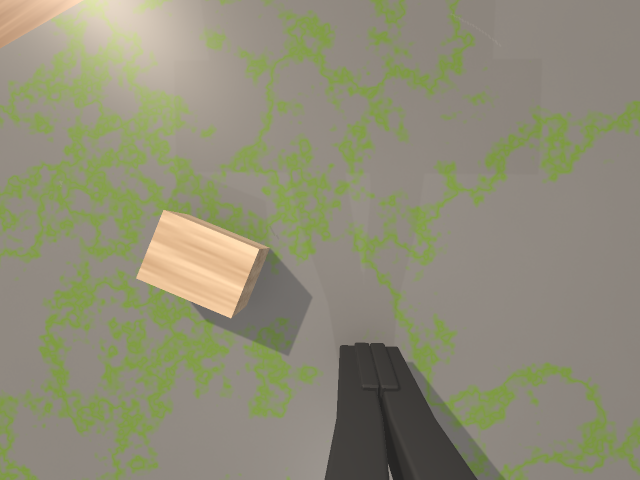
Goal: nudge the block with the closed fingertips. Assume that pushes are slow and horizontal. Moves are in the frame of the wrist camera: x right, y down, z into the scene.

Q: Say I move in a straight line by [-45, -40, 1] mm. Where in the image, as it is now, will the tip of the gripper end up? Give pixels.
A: [238, 246]

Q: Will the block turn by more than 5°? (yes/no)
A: yes
